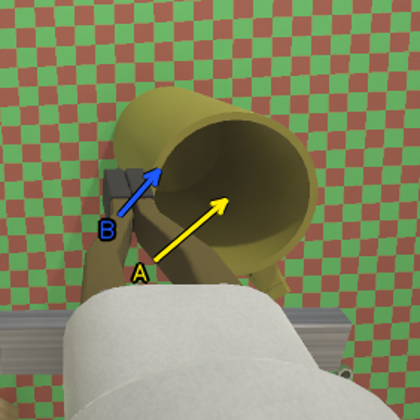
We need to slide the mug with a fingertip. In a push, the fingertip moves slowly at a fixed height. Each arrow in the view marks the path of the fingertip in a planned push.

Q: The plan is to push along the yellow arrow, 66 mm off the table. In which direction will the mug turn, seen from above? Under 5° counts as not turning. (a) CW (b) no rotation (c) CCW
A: c
